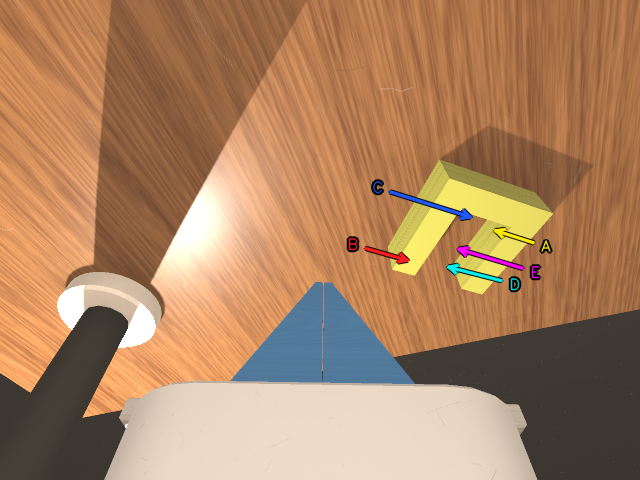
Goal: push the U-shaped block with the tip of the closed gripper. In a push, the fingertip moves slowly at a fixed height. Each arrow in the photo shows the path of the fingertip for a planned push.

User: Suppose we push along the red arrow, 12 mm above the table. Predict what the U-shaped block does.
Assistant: It slides, and turns counterclockwise by about 15° (seen from above).
